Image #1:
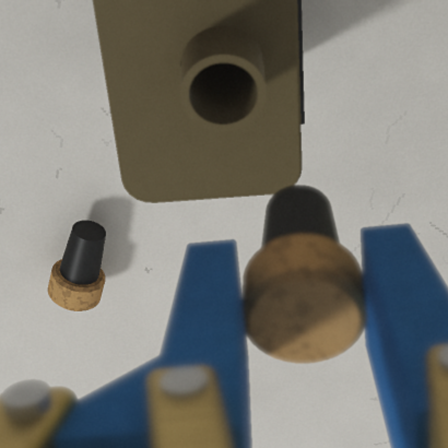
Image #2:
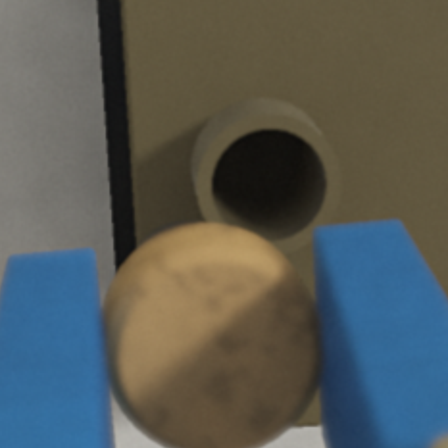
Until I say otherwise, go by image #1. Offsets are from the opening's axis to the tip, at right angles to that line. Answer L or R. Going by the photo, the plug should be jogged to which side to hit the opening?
L
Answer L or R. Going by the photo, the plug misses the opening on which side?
R
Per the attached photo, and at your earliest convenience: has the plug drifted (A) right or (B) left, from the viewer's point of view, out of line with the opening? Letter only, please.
A
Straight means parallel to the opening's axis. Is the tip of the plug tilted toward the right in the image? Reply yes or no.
yes
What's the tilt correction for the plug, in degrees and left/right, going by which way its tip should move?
3° left
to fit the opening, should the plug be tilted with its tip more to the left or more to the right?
left
